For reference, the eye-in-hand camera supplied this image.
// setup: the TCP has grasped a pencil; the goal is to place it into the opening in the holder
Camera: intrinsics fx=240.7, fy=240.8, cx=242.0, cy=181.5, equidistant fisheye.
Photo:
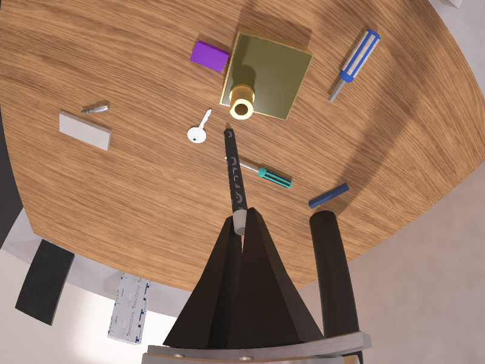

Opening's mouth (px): (241, 109)
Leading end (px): (227, 120)
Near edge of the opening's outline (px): (242, 103)
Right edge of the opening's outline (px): (248, 110)
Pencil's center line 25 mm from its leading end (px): (229, 133)
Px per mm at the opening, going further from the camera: 0.9
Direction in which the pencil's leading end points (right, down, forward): [-0.12, -0.66, 0.74]
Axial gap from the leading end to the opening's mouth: 6.9 mm
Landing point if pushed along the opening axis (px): (227, 117)
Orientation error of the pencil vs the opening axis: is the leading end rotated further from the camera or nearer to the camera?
Further
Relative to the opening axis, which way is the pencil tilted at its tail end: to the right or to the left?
Right
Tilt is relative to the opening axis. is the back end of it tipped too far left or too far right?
right
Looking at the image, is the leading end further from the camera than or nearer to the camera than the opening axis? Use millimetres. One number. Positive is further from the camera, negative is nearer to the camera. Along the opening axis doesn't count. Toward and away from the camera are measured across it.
10.6
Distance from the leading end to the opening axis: 16.5 mm
